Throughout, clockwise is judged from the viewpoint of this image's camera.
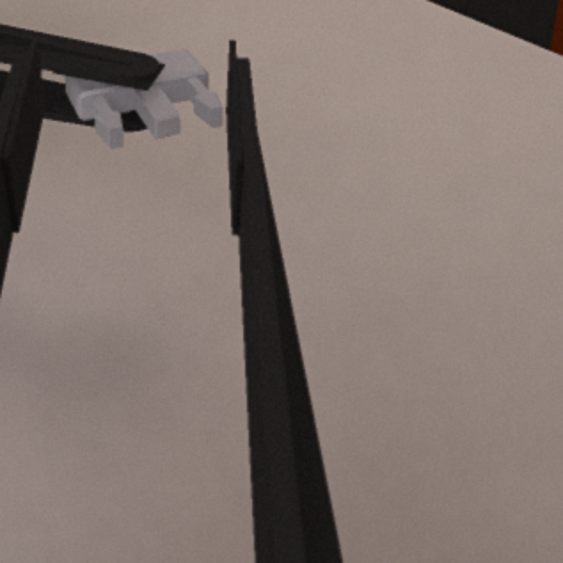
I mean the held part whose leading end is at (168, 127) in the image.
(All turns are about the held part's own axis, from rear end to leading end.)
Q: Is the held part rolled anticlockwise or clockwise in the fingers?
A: Anticlockwise
